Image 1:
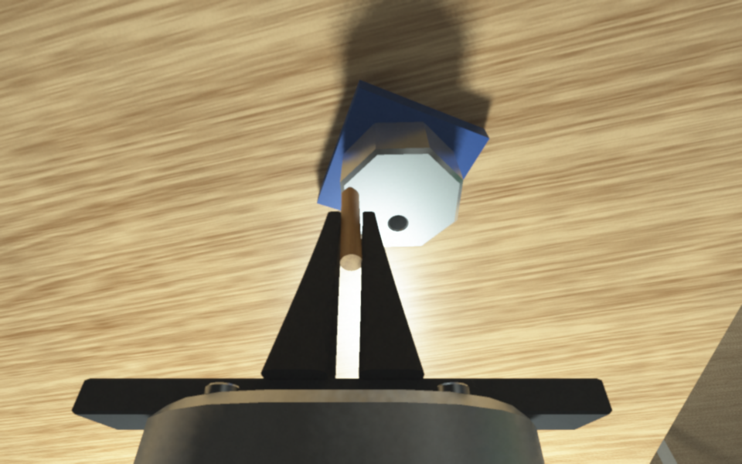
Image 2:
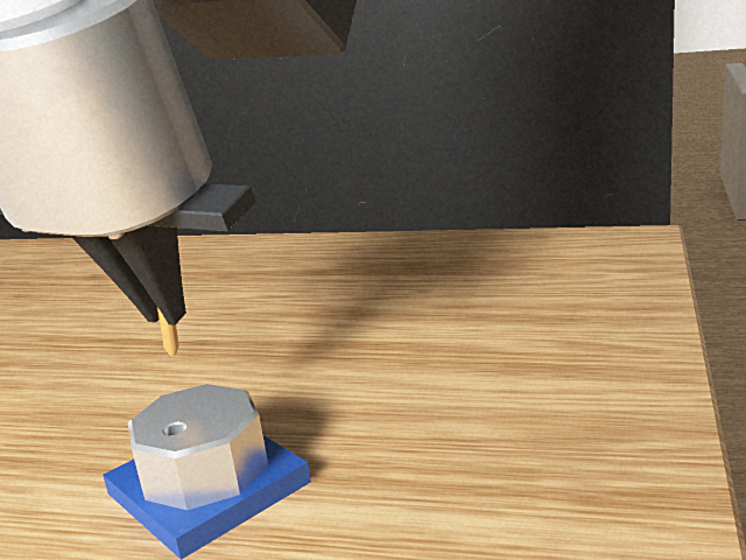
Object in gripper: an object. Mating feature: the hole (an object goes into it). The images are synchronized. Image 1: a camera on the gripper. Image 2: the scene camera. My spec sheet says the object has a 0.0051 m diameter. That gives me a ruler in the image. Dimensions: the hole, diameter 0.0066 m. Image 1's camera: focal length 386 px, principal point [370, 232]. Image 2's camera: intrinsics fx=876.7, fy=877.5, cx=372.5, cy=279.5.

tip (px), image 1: [350, 190]
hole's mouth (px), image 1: [397, 223]
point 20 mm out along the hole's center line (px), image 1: [401, 263]
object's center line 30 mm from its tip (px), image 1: [351, 260]
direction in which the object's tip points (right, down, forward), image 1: [-0.05, -0.61, 0.79]
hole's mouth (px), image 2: [174, 428]
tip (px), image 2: [172, 354]
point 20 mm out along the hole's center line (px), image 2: [161, 372]
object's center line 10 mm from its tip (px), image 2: [168, 327]
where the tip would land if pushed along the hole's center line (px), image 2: [180, 386]
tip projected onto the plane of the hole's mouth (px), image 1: [351, 167]
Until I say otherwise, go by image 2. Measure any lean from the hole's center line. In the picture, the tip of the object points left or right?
left
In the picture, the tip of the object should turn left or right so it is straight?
right
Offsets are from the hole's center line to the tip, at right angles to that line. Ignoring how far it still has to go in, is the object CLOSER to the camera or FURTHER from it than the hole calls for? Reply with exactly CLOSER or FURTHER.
FURTHER
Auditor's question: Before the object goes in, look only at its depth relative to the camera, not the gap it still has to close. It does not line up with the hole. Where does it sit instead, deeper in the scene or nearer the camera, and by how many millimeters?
Deeper in the scene, 26.6 mm
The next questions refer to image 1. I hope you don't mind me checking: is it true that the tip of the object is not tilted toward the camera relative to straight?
Yes
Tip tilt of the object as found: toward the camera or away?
As found, the tip is tilted 2° away from the camera.
